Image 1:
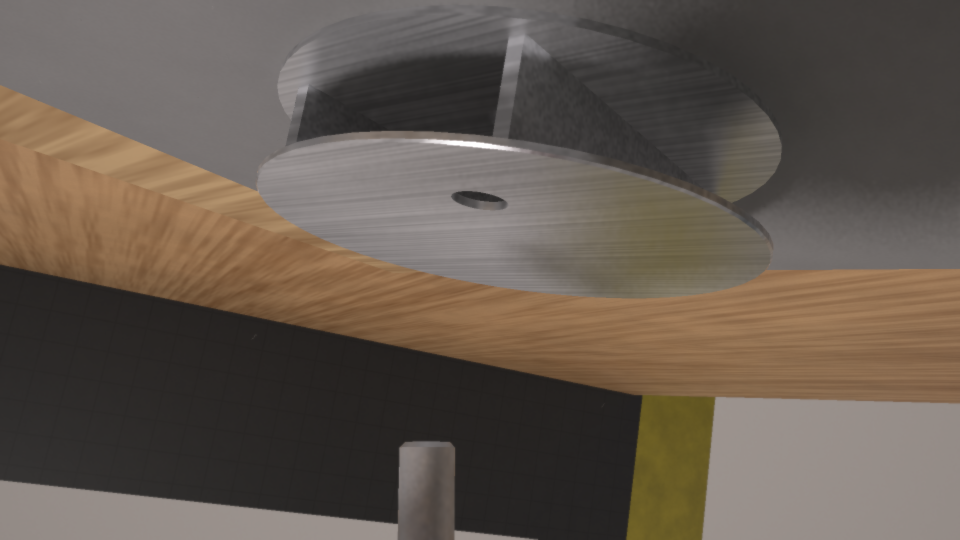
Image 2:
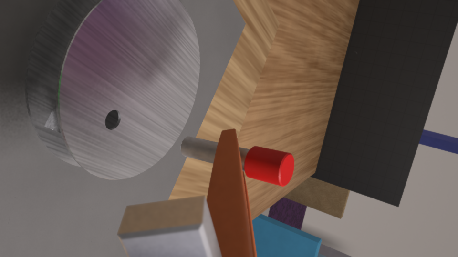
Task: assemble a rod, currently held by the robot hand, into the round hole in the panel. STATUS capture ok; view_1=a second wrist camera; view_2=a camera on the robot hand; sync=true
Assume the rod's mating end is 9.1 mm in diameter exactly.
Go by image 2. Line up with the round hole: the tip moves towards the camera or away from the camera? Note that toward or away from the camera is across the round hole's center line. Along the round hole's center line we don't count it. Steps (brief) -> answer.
Image 2: tip at (186, 146), round hole at (113, 119)
Image 1: tip at (427, 442), round hole at (479, 200)
Let g be the gap along the axis, d the offset away from image 2's camera, and s the offset downward in image 2
s ≈ -0.1 mm
In image 2 it looks 32.7 mm out along the axis: 0.74 g + 0.68 d = 32.7
In image 1 it looks -2.0 mm across the axis (right is positive): -0.68 d - 0.73 s = -2.0
Solving: g = 41.4 mm, d = 3.0 mm
So: towards
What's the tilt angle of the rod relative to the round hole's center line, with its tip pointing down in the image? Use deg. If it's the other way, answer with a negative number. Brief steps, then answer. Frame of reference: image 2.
Tip at (186, 146)
30 mm back along its center line: (243, 159)
If it were straight, that would be at (245, 167)
The difference has a component of 6.8 px up in the image
At about 2.5 px/mm, that's 6.8 / 2.5 = 2.7 mm
Its tail end leans asin(2.7 / 30) = 5° that way, so its tip points down in the image
So: 5
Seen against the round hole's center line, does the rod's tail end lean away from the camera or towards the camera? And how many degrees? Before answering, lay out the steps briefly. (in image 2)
Tip at (186, 146)
30 mm back along its center line: (243, 159)
If it were straight, that would be at (245, 167)
The difference has a component of 3.6 px towards the camera
At about 0.94 px/mm, that's 3.6 / 0.94 = 3.8 mm
Its tail end leans asin(3.8 / 30) = 7° that way, so its tip points away from the camera
So: 7 degrees towards
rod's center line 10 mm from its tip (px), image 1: (426, 505)
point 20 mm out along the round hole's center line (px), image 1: (461, 314)
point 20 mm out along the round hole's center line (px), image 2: (144, 131)
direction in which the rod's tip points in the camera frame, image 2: [-0.83, -0.16, 0.54]
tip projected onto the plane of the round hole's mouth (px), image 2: (117, 121)
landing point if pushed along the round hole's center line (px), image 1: (467, 203)
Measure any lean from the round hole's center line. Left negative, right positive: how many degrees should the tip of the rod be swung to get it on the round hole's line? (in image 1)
9°
